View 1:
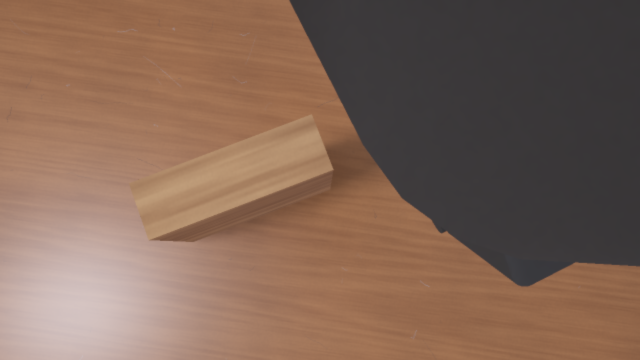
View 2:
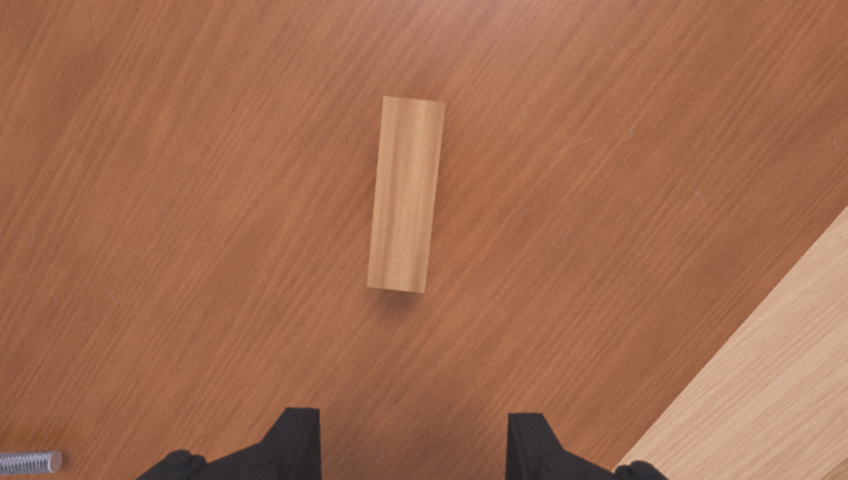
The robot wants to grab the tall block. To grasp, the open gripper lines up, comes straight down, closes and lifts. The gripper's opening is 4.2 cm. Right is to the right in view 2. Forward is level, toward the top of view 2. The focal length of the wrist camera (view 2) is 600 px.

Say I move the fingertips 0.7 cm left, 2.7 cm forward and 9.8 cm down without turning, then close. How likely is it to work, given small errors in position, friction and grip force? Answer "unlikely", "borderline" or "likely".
likely

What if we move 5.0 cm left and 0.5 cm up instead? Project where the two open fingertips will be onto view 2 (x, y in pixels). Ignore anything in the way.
(92, 459) and (281, 464)

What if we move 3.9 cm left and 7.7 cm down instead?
(253, 324) and (371, 326)
